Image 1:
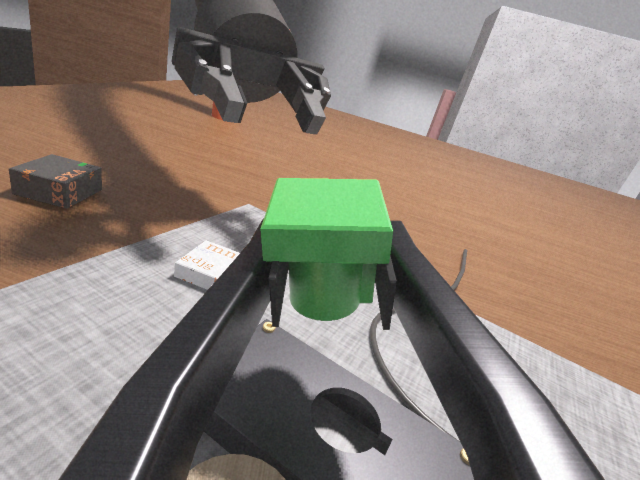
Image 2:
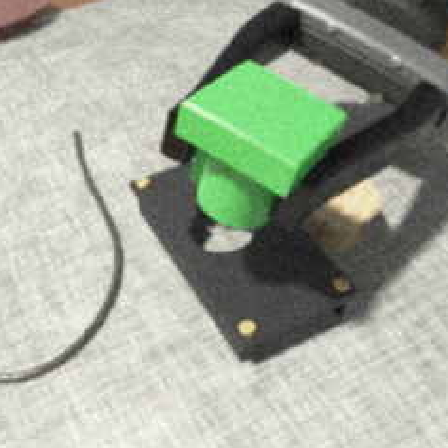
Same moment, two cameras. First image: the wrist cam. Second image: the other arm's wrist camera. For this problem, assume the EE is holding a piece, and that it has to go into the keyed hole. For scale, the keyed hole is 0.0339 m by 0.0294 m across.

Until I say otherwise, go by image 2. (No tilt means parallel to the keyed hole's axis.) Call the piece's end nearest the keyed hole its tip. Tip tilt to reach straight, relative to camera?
4° toward the camera.
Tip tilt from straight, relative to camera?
4° away from the camera.
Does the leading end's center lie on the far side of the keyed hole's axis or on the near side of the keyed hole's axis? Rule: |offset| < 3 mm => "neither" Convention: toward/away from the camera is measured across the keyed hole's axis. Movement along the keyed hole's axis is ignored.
near side
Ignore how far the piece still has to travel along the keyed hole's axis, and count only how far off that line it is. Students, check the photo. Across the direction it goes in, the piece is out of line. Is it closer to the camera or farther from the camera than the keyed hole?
Closer
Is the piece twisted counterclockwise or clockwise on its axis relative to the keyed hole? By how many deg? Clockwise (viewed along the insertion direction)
counterclockwise, 30 deg
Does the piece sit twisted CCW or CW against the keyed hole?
It sits twisted 30° CCW.
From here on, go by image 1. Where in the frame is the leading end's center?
[324, 296]
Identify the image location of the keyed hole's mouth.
[346, 417]
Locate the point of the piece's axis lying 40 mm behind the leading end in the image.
[327, 205]
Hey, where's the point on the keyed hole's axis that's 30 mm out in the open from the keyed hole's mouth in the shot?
[368, 364]
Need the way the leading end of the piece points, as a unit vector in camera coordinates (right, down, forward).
[-0.01, 0.86, 0.52]
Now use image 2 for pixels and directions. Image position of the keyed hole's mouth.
[221, 228]
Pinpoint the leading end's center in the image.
[236, 199]
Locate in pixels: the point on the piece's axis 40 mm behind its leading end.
[268, 111]
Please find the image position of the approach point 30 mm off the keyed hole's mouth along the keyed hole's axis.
[220, 175]
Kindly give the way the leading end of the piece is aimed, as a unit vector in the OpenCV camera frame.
[-0.25, 0.48, 0.84]
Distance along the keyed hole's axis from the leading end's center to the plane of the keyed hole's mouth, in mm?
40.8 mm
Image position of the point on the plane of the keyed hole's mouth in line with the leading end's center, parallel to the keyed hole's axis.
[235, 274]
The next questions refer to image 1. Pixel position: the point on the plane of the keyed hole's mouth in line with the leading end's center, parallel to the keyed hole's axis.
[302, 368]
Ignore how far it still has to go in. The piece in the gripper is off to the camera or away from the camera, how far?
Away from the camera, 14.8 mm.
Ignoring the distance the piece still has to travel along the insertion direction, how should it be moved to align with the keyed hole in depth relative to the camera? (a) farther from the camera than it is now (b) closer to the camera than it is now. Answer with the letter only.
b
